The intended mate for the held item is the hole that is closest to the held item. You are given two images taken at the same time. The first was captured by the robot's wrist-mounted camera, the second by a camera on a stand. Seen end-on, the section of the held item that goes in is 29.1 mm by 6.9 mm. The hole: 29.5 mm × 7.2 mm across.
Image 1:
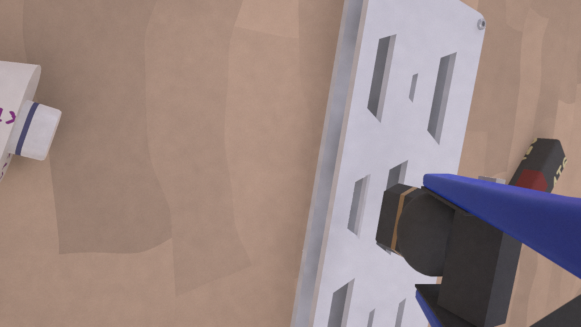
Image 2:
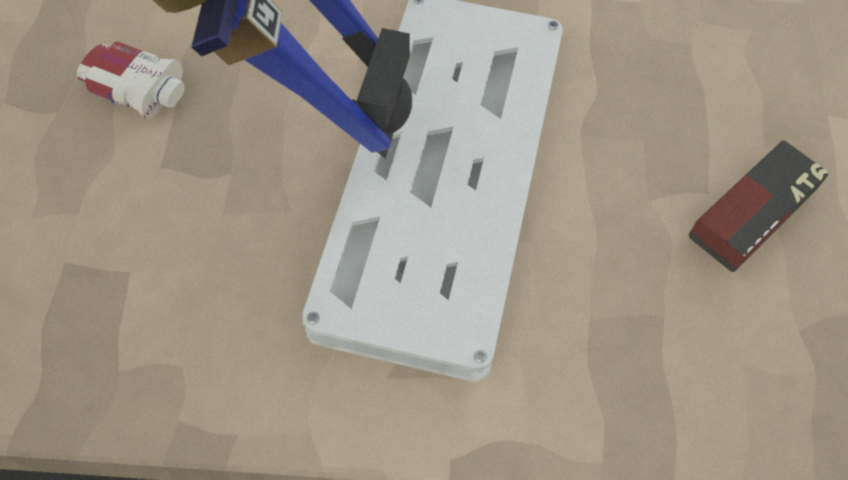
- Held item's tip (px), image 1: (384, 215)
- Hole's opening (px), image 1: (358, 205)
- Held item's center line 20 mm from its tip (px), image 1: (425, 230)
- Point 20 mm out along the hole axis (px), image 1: (390, 217)
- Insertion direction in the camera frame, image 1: [-0.51, -0.14, 0.85]
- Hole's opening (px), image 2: (386, 154)
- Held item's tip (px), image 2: (386, 134)
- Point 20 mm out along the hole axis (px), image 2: (386, 130)
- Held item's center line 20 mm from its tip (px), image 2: (385, 108)
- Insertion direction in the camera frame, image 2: [-0.02, 0.49, 0.87]
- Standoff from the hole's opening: 16.7 mm
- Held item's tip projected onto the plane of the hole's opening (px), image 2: (387, 154)
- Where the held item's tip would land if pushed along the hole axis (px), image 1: (358, 206)
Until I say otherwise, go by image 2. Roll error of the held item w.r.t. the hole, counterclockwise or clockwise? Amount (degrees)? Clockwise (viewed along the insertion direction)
0.0 deg
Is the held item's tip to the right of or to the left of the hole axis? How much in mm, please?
0.0 mm
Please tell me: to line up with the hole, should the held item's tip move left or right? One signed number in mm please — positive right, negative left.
0.0
